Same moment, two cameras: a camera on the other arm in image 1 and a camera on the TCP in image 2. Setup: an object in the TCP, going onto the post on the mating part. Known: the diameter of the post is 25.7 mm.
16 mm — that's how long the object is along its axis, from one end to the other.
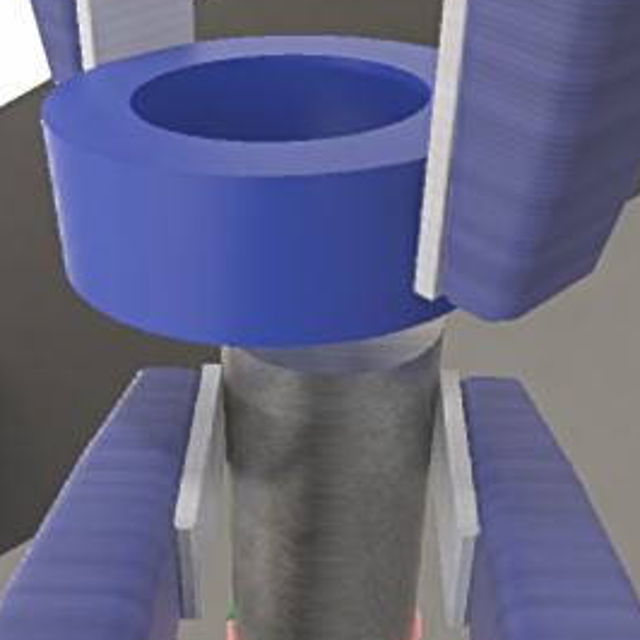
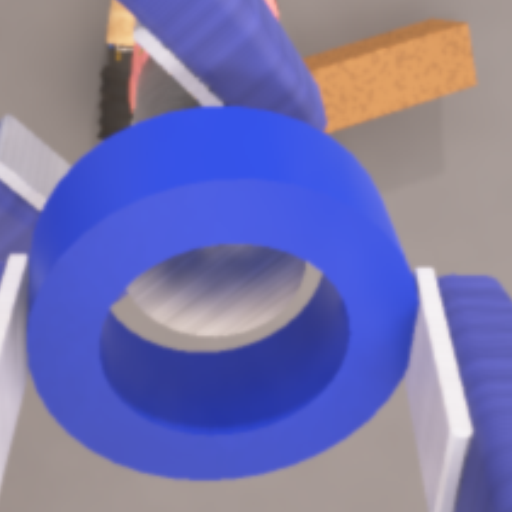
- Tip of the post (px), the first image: [332, 310]
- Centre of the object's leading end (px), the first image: [287, 245]
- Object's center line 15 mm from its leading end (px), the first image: [281, 101]
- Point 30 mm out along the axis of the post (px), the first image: [339, 49]
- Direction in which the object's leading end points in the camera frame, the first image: [0.01, 0.84, 0.54]
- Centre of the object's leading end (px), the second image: [211, 265]
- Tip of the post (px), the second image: [213, 263]
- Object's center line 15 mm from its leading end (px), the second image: [224, 342]
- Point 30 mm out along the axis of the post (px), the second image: [216, 408]
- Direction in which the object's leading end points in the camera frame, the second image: [-0.10, -0.62, 0.77]
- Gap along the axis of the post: 11.4 mm
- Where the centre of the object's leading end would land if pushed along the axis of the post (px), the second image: [210, 216]
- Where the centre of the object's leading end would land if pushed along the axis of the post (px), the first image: [287, 337]
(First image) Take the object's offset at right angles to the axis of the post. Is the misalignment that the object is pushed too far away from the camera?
No
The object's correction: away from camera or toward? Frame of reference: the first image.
Away from the camera.
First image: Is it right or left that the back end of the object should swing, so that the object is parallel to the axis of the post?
Right
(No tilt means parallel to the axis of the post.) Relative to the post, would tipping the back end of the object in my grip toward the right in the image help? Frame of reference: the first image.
Yes
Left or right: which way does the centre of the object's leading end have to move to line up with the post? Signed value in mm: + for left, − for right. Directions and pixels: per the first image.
-5.0
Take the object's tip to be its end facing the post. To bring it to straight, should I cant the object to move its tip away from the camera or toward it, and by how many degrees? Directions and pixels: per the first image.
Tip away from the camera, 5.2°
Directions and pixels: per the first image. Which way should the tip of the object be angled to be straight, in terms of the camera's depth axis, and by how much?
Away from the camera, 5.2°
